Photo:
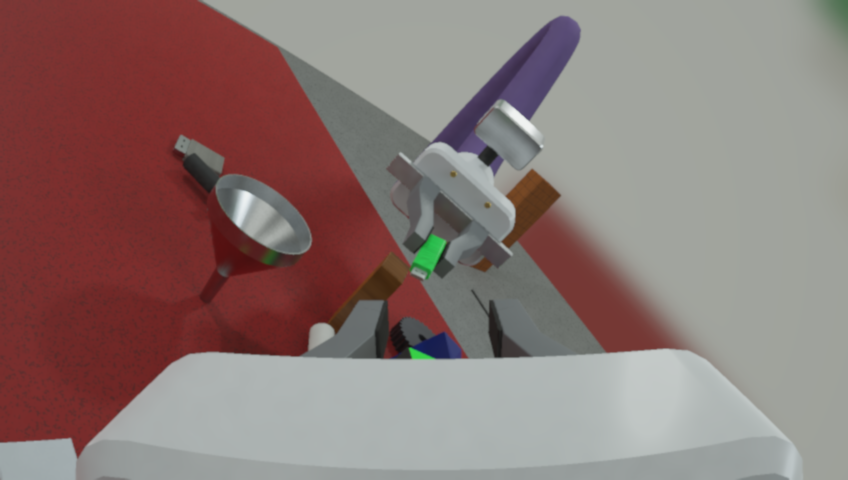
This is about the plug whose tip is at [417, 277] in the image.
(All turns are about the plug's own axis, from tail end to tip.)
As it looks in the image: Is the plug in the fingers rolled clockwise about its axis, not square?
No
